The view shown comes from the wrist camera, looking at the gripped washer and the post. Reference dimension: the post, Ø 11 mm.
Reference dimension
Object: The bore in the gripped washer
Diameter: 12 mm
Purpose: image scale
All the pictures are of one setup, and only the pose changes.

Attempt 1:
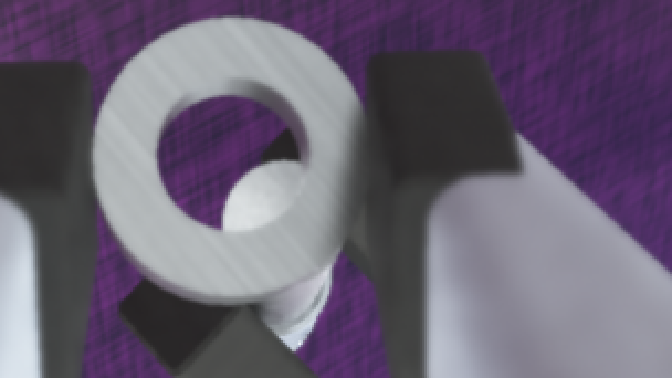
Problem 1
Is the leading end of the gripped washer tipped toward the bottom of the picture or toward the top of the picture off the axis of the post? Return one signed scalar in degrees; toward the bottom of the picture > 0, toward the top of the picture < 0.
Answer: 0
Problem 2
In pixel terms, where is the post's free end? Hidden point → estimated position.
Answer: (284, 222)
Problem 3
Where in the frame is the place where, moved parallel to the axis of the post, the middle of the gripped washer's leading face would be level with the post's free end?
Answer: (226, 199)
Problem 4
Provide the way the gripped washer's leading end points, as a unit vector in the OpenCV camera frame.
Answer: [-0.11, 0.34, 0.93]

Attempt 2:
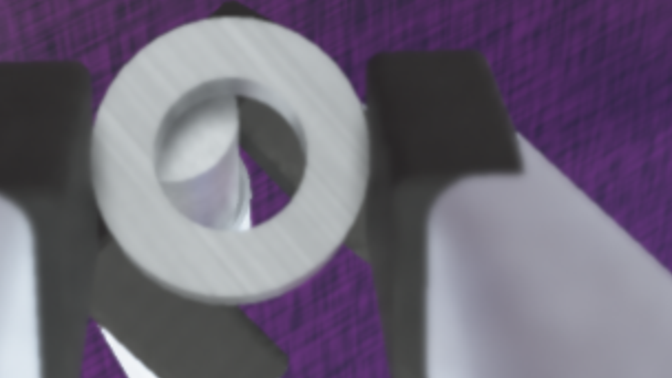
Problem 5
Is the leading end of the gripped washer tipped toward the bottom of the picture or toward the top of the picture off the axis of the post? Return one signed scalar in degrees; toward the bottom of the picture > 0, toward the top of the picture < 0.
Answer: 0
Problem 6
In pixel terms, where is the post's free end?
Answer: (170, 114)
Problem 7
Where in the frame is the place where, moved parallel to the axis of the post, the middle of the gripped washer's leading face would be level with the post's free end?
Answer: (231, 171)
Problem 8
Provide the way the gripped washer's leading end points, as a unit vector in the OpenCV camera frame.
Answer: [-0.04, 0.34, 0.94]

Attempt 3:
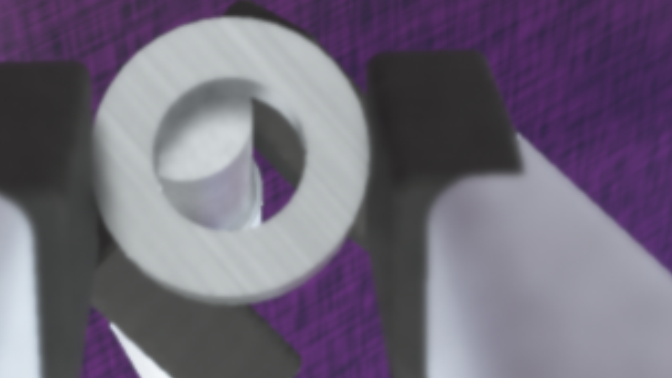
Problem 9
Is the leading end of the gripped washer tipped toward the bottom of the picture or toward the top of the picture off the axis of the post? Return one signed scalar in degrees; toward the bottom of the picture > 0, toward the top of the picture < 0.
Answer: 0
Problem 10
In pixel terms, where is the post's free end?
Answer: (185, 113)
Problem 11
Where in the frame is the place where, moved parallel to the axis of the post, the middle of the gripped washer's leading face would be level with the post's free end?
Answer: (232, 169)
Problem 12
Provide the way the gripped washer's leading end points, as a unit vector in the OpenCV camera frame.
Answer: [-0.01, 0.34, 0.94]

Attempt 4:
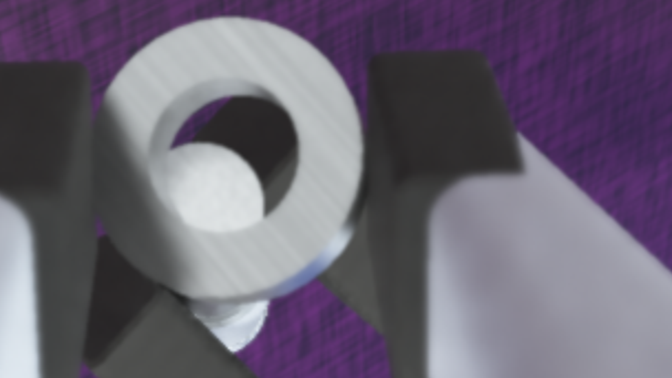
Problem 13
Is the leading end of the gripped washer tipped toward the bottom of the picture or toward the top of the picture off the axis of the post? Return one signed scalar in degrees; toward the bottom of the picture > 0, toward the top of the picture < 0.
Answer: 0
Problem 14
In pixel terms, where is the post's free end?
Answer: (198, 207)
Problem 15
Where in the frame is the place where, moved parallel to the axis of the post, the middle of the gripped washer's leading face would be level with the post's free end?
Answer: (238, 186)
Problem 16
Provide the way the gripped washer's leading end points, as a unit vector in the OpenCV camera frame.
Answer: [0.14, 0.33, 0.93]

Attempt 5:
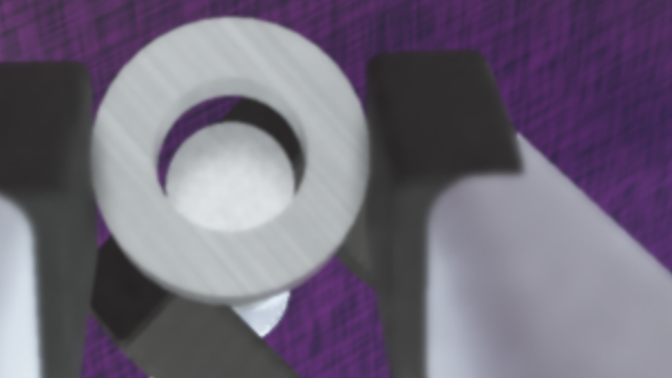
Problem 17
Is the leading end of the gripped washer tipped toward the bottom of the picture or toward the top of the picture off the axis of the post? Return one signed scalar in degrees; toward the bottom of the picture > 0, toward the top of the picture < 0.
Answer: 0
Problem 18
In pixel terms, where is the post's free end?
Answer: (230, 185)
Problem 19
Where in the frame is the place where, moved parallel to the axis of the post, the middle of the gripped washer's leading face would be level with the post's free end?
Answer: (232, 187)
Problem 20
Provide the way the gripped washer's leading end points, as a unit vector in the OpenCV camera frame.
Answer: [-0.04, 0.34, 0.94]

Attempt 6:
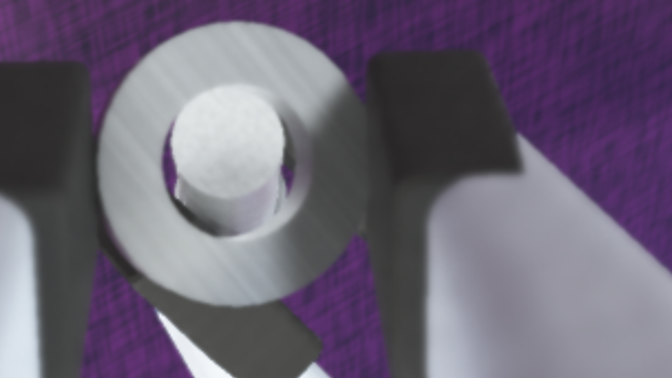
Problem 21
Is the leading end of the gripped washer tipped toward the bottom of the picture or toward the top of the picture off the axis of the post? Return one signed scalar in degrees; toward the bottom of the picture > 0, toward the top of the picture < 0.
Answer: -8
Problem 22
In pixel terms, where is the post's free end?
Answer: (227, 141)
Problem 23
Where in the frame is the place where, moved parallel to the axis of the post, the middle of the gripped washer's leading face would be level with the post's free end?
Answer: (226, 209)
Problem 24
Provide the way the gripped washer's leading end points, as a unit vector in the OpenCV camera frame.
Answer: [-0.22, 0.18, 0.96]

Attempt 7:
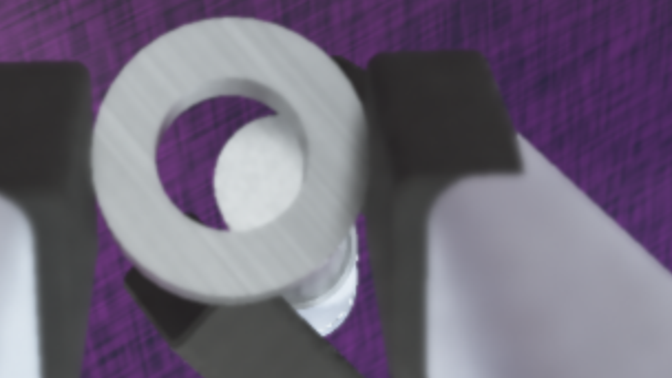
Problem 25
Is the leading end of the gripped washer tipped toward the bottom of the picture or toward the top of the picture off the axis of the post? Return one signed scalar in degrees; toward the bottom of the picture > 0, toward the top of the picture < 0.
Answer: 0
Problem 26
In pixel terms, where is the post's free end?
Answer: (280, 180)
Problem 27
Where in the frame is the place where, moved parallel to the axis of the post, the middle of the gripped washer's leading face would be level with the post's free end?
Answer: (232, 176)
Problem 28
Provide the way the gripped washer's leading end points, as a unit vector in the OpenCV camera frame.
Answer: [-0.08, 0.34, 0.94]

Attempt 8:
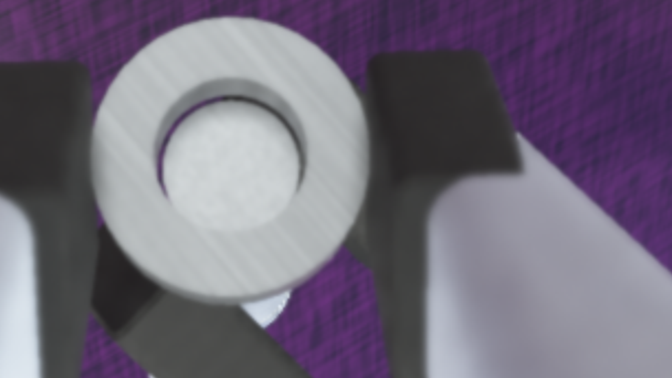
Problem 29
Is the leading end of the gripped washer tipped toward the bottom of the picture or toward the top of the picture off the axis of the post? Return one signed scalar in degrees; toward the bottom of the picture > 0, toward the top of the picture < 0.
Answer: 0
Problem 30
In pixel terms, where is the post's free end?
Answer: (231, 168)
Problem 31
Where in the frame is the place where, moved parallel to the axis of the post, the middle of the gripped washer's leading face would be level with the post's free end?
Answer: (231, 168)
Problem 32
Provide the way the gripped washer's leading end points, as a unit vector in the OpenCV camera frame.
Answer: [-0.04, 0.34, 0.94]
